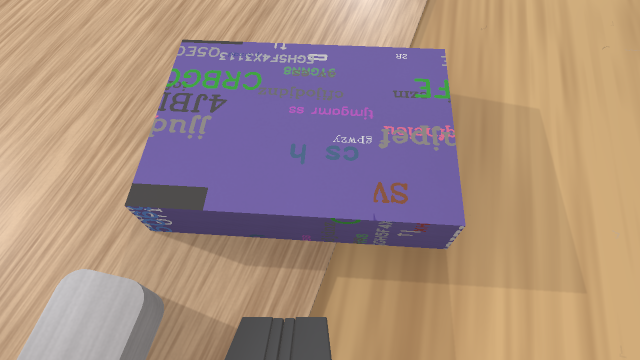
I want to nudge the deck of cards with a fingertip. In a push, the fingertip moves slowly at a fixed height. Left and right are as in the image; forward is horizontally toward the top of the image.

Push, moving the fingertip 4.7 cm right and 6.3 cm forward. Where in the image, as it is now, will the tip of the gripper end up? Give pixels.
[441, 139]

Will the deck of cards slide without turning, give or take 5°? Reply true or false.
false
